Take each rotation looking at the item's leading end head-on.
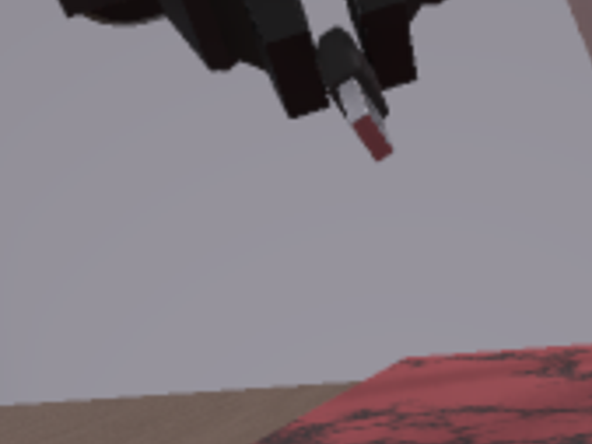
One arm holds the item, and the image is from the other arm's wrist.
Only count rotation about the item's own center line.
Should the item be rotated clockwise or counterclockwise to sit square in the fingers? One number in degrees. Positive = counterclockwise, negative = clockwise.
-17
